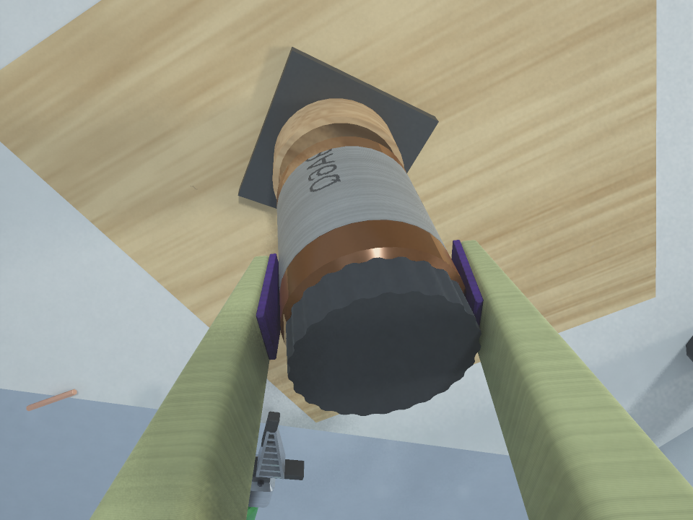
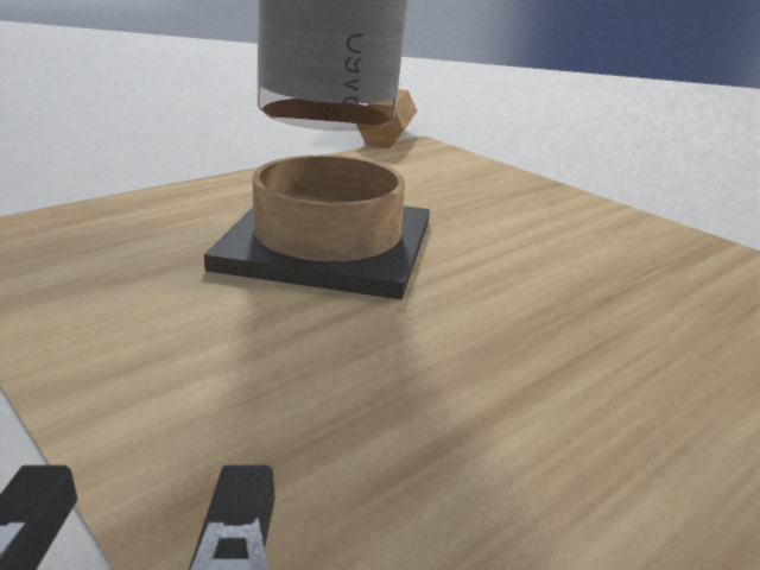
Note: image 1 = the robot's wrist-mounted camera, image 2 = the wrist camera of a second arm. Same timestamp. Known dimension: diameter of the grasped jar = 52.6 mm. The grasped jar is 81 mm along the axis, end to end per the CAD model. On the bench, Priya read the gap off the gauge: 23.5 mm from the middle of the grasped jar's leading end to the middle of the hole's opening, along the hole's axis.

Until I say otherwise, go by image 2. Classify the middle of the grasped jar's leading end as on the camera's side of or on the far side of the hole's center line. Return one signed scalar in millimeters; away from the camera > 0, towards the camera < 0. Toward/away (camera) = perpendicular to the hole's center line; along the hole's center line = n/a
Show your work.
Image 2: leading end at (326, 113), hole at (329, 177)
Image 1: leading end at (343, 197), hole at (339, 181)
Let g be the gap along the axis, d the offset away from image 2's camera, and s the offset to the right in image 2
s ≈ -1.8 mm
In image 2 it looks 24.1 mm out along the axis: 0.95 g + 0.32 d = 24.1
In image 1 it looks 6.2 mm out along the axis: 0.49 g - 0.82 d + 0.31 s = 6.2
Solving: g = 23.4 mm, d = 5.8 mm
So: 5.8
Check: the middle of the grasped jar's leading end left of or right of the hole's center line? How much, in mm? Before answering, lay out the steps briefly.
Leading end at (326, 113), hole at (329, 177)
Gap along the axis ≈ 23.5 mm
Pushed straight in, it lands at (325, 172)
Its miss has a component of 4.6 px left
Scale that way ≈ 2.53 px/mm
Offset = 4.6 / 2.53 = 1.8 mm
So: Left, 1.8 mm
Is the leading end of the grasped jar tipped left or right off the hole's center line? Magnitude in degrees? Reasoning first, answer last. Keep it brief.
Leading end at (326, 113)
30 mm back along its center line: (331, 30)
If it were straight, that would be at (328, 30)
The difference has a component of 3.0 px right
At about 2.77 px/mm, that's 3.0 / 2.77 = 1.1 mm
Its rear end leans asin(1.1 / 30) = 2° that way, so its leading end points left
So: Left, 2°
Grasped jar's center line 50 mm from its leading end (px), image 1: (365, 281)
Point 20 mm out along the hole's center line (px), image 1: (343, 205)
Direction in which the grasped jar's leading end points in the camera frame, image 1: [-0.14, -0.64, 0.76]
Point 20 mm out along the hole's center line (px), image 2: (330, 126)
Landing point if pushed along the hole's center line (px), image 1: (337, 169)
